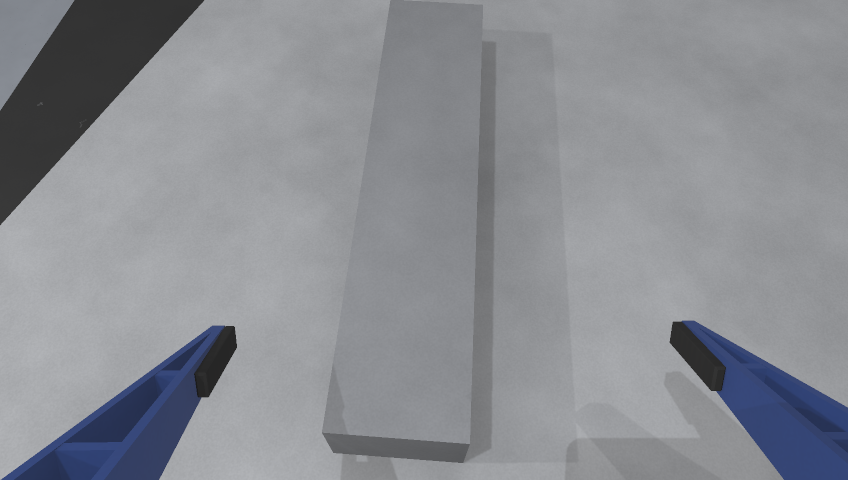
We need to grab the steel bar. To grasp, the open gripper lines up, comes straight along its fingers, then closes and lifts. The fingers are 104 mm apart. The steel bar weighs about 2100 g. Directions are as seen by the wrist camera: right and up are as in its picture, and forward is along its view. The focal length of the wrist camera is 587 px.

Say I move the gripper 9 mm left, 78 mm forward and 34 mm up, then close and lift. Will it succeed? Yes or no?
No
